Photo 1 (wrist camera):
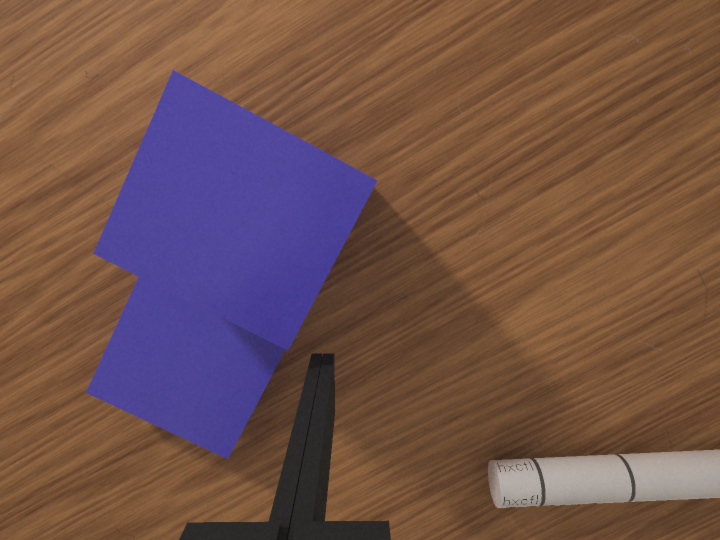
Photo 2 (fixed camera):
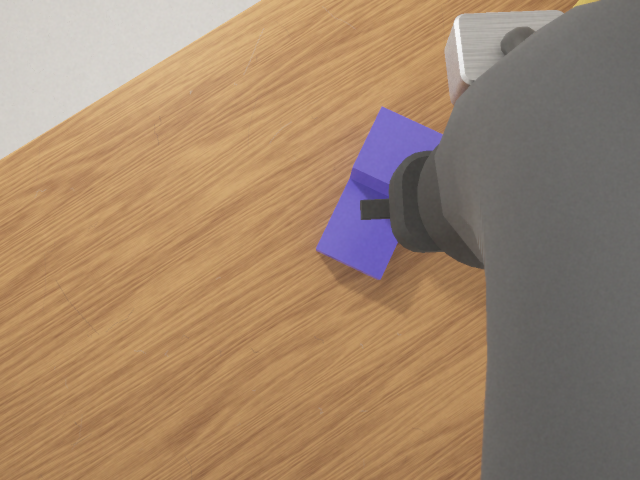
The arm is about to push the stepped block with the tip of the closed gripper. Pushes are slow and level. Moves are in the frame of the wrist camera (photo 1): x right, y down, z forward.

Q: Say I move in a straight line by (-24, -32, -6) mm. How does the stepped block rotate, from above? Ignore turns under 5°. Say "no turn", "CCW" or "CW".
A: CCW

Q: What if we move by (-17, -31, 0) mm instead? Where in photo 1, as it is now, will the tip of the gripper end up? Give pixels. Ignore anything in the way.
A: (265, 275)

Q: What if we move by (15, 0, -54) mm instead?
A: (386, 459)
